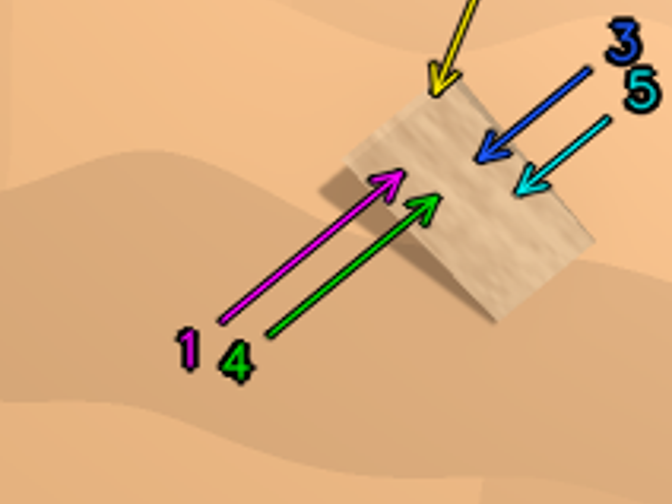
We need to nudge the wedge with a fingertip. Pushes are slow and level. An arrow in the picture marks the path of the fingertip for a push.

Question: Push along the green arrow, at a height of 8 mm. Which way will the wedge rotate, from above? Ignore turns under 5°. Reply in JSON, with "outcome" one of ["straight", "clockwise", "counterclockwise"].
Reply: {"outcome": "straight"}
